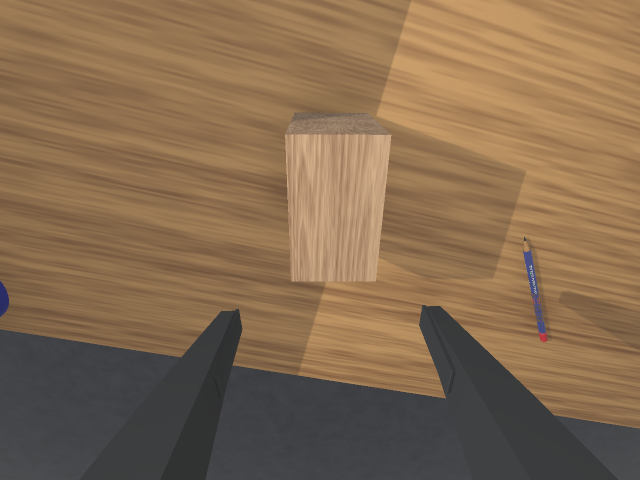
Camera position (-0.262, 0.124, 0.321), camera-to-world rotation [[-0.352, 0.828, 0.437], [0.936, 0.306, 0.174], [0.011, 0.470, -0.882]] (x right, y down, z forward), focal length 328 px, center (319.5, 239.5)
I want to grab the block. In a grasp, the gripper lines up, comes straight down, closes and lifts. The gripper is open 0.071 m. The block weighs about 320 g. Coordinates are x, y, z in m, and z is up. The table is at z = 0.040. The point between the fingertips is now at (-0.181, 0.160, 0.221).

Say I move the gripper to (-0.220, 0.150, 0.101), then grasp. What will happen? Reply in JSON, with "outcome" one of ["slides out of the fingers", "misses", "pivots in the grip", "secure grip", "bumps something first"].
{"outcome": "secure grip"}

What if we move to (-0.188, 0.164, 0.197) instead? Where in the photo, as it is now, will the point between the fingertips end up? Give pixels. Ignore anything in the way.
(342, 273)

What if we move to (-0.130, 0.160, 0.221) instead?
(289, 397)

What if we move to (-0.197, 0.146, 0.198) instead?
(312, 246)

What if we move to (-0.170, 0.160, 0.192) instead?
(321, 294)
